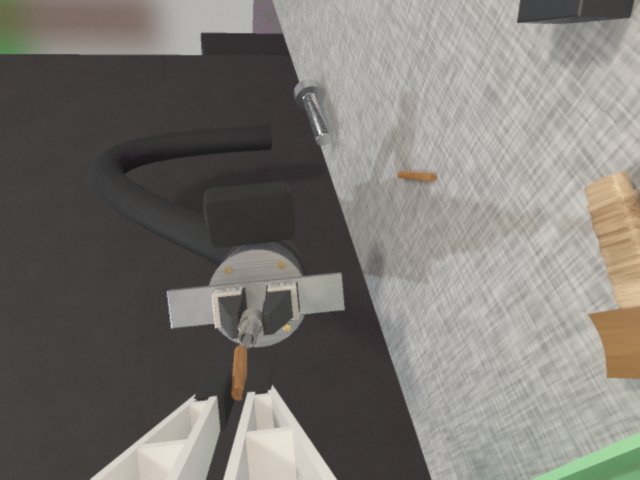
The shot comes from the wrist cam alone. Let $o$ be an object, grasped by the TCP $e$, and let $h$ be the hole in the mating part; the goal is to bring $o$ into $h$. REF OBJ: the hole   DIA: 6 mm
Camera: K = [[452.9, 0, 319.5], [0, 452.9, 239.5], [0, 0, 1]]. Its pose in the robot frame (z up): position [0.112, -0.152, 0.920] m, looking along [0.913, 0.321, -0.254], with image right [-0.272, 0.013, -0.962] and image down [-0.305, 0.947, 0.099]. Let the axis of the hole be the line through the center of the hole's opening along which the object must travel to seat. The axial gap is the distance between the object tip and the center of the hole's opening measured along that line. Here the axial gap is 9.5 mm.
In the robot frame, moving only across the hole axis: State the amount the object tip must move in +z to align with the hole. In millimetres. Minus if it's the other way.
-2

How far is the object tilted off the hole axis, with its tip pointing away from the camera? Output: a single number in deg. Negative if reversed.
2

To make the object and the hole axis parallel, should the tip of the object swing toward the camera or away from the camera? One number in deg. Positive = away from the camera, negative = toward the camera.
-2

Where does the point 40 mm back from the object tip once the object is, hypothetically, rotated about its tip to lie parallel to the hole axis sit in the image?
(230, 389)

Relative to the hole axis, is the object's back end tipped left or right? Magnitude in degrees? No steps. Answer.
right, 4 degrees

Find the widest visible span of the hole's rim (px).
14 px

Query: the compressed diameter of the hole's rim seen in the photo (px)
13 px

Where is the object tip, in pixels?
(240, 350)

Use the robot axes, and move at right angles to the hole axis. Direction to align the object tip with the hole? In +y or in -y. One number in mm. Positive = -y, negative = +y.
2

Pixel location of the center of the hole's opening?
(247, 339)

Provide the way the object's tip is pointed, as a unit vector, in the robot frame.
[0.96, 0.24, -0.11]

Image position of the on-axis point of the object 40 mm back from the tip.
(239, 388)

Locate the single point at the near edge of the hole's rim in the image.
(248, 333)

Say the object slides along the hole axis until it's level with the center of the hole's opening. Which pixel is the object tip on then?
(242, 343)

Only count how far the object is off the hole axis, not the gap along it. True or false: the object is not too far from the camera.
False

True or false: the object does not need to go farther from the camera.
True

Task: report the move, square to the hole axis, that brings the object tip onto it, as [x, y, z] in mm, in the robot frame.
[0.1, -1.9, -2.1]

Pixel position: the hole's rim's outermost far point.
(245, 345)
